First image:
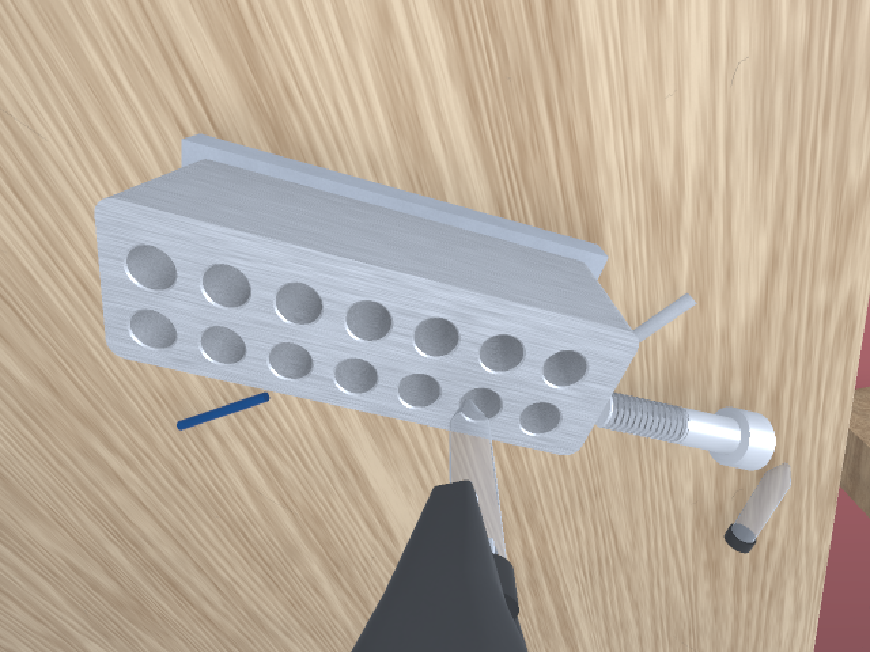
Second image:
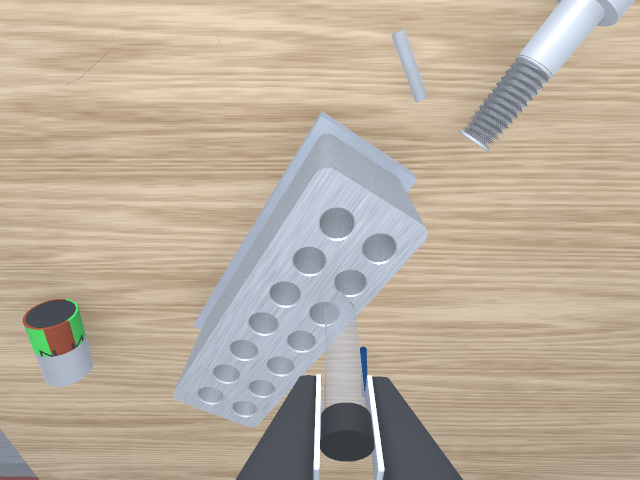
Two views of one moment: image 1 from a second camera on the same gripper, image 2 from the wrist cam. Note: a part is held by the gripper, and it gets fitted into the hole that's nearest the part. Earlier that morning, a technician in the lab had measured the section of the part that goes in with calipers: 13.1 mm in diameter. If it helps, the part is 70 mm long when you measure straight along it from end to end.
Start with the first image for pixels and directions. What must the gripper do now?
Move the part 4.3 mm right and 4.3 mm away from the camera. Then push it straight in.
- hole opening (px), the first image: [480, 406]
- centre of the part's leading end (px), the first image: [467, 402]
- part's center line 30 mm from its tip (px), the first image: [472, 469]
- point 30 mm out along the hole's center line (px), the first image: [487, 471]
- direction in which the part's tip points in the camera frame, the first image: [0.02, -0.49, 0.87]
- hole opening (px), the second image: [350, 283]
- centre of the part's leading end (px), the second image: [339, 293]
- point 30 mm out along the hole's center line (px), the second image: [354, 330]
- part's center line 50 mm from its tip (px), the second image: [344, 387]
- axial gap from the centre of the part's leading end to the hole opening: 3.1 mm
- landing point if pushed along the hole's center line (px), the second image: [339, 289]
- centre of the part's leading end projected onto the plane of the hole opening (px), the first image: [467, 397]
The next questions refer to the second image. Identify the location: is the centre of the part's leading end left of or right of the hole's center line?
left
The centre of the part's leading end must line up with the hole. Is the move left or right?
right
